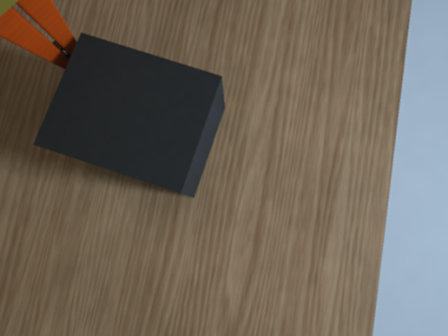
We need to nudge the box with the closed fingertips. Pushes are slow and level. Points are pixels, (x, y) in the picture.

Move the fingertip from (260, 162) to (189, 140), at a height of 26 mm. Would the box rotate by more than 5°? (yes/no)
no
